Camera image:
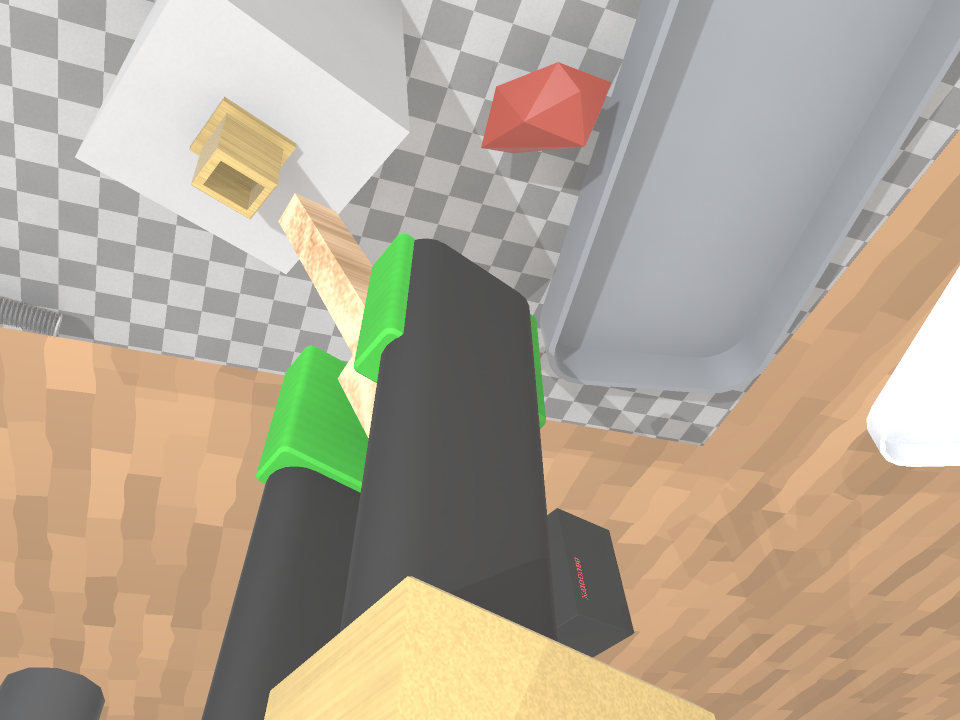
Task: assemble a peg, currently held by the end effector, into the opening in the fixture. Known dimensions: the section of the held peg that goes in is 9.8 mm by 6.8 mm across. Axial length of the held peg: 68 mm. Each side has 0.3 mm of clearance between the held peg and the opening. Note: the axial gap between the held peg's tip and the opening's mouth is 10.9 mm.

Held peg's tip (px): [307, 216]
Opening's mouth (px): [234, 186]
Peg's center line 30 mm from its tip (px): [356, 295]
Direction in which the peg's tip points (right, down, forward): [-0.43, -0.59, 0.68]
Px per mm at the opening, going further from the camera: 4.0
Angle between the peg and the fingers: 25.8 deg
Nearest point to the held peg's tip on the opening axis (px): [227, 215]
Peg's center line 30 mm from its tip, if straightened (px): [297, 312]
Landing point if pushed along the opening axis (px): [310, 187]
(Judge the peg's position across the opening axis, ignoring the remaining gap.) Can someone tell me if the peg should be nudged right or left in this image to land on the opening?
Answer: It should be nudged left.
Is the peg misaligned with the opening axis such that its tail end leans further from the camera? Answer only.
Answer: No
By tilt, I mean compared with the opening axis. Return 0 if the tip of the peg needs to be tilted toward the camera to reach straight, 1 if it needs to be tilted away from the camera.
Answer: 0
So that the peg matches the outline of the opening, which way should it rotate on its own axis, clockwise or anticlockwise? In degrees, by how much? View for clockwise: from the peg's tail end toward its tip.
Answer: Clockwise, 2.4 deg
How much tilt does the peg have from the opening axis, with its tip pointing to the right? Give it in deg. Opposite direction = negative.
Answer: -18.5
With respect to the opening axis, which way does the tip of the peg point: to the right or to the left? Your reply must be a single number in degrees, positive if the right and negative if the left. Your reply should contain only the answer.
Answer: -18.5
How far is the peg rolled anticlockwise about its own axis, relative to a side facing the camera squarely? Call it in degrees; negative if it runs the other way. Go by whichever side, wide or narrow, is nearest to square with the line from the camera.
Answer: +32.0
